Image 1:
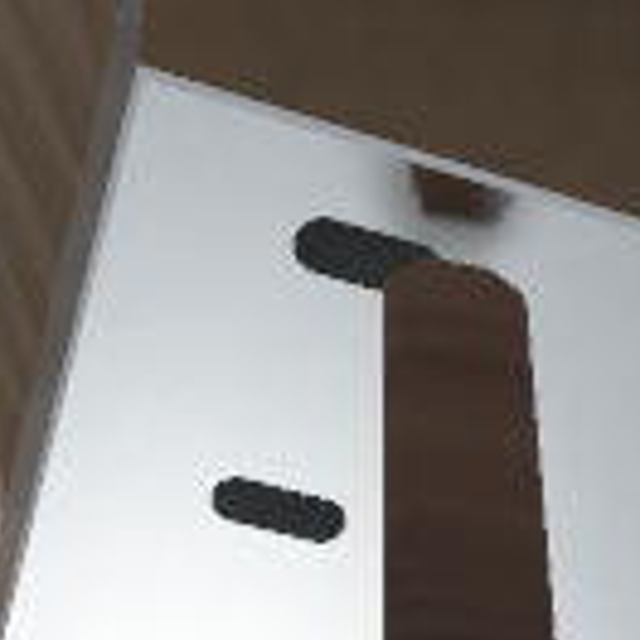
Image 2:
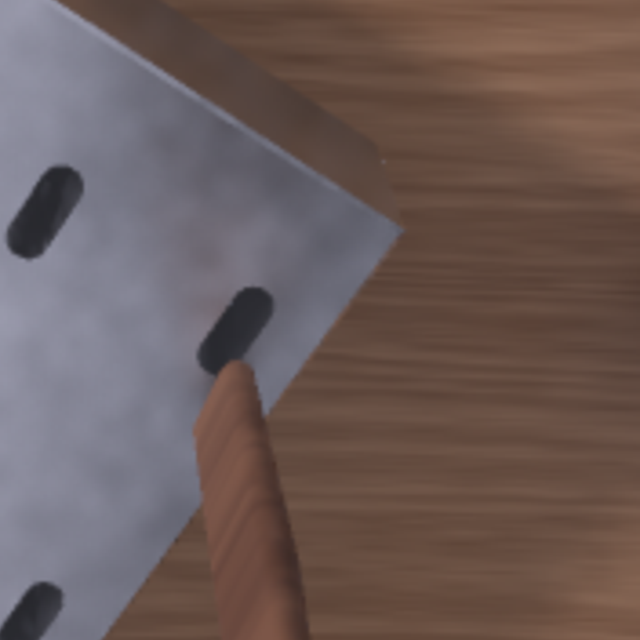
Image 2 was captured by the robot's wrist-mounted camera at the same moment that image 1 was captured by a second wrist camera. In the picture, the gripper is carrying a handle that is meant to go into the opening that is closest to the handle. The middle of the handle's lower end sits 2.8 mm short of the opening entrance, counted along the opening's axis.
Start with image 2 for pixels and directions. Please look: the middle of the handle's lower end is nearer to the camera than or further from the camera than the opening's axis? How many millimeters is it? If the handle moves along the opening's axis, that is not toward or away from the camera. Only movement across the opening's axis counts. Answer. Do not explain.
further, 6.9 mm
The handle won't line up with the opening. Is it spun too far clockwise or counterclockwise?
It's spun 8° too far counterclockwise.
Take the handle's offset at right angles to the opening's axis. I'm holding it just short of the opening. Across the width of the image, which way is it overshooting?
To the left.
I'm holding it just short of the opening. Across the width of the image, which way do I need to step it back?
To the right.
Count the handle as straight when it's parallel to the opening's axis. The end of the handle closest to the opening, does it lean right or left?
It leans left.
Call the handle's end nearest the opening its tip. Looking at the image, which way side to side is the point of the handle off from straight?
Left
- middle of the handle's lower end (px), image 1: [454, 275]
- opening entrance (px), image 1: [369, 259]
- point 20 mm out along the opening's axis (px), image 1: [372, 399]
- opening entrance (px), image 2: [235, 331]
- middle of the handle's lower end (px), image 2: [221, 391]
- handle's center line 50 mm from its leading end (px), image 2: [257, 587]
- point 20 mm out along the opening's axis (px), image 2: [236, 393]
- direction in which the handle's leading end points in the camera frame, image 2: [-0.10, -0.36, 0.93]
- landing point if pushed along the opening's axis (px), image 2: [221, 382]
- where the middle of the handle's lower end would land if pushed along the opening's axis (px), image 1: [453, 257]
